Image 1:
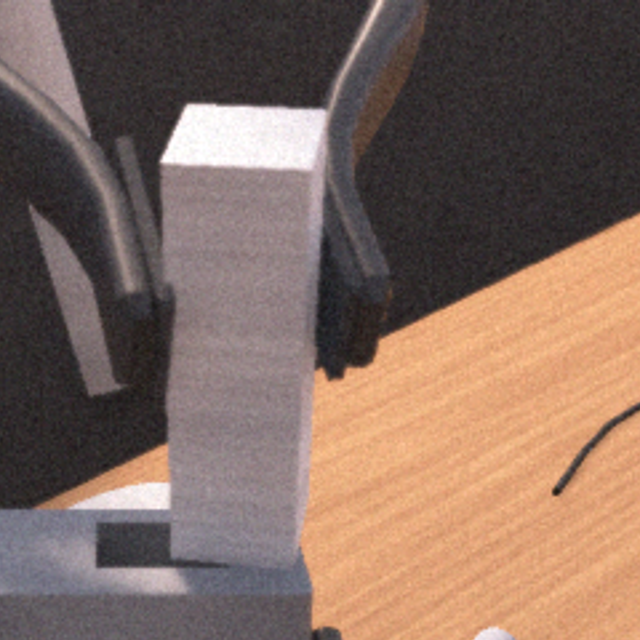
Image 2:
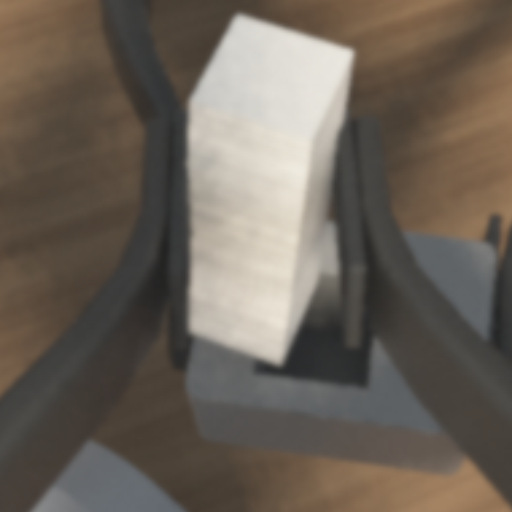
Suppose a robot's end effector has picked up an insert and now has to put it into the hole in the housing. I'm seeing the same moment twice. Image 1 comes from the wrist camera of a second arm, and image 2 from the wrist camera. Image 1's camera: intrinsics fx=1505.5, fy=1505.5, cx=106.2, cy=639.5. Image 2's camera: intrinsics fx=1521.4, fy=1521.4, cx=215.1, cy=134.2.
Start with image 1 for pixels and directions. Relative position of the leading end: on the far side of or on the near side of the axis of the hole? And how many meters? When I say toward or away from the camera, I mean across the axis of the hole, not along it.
0.0003 m to the near side

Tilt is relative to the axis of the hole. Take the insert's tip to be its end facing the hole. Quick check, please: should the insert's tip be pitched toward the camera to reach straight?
Yes

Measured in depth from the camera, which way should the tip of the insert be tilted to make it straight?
Toward the camera

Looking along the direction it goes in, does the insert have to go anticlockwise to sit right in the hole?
Yes

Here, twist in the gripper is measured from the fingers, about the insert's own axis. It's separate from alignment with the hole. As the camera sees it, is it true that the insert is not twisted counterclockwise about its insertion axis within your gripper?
Yes
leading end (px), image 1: (241, 527)
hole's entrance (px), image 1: (160, 543)
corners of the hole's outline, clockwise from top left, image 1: (97, 521), (220, 521), (229, 567), (95, 567)
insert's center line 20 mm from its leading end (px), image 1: (243, 379)
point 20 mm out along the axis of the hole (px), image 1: (162, 378)
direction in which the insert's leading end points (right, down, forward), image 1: [0.05, 0.76, 0.65]
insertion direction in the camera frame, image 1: [0.00, 0.91, 0.42]
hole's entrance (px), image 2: (318, 326)
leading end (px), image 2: (250, 305)
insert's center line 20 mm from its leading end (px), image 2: (258, 218)
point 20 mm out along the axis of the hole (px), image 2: (319, 280)
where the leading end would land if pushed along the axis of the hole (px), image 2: (250, 310)
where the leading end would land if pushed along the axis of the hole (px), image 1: (240, 546)
